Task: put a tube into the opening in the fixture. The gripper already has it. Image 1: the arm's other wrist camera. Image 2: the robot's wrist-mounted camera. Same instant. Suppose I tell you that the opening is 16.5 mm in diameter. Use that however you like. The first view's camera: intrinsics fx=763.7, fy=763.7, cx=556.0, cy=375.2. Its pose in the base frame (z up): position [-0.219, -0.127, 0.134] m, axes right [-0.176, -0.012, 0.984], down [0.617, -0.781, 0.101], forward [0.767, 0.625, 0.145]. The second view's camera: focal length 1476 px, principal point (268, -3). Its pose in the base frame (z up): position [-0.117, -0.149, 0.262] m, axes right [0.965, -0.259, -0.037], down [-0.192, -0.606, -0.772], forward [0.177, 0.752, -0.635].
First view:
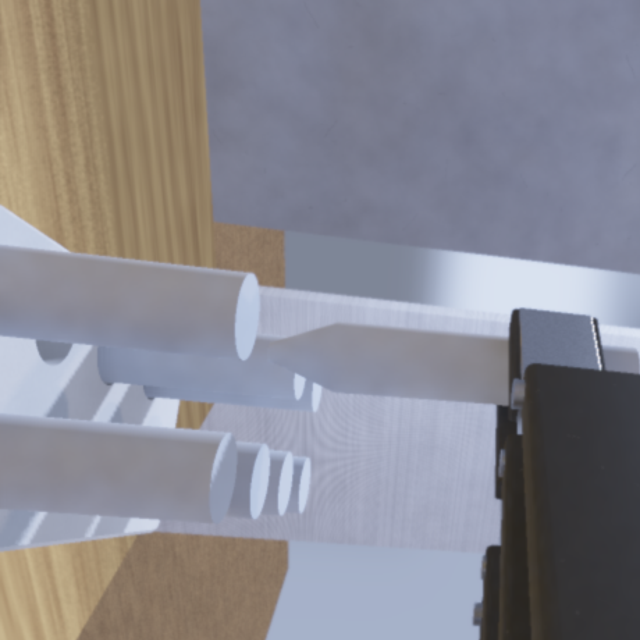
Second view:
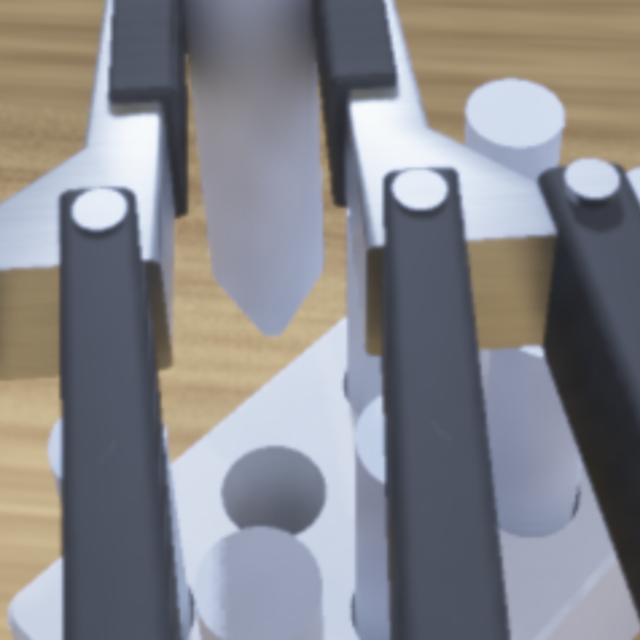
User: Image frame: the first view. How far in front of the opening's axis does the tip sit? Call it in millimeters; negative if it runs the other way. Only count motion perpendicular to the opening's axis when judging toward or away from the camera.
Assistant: -1
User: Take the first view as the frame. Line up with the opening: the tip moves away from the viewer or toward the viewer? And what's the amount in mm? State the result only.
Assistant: 1 mm toward
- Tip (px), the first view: (269, 351)
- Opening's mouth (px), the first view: (57, 324)
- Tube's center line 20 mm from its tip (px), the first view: (368, 359)
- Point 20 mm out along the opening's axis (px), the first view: (163, 335)
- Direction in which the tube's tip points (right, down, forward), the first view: [-0.98, -0.08, -0.15]
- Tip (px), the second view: (272, 325)
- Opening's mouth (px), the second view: (273, 491)
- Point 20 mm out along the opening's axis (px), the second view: (269, 414)
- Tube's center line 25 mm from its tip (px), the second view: (262, 198)
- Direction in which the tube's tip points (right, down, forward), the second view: [0.05, 0.78, 0.62]
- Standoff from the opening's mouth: 41 mm
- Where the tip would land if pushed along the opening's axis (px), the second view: (281, 492)
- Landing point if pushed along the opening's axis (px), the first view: (58, 330)
